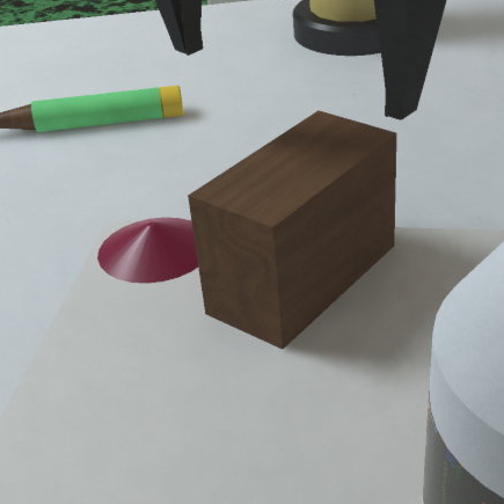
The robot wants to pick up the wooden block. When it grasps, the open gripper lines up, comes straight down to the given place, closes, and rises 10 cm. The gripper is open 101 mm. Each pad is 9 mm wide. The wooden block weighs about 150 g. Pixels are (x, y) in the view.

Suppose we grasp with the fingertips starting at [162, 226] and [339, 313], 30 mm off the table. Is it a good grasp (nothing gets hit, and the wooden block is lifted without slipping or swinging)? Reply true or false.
true
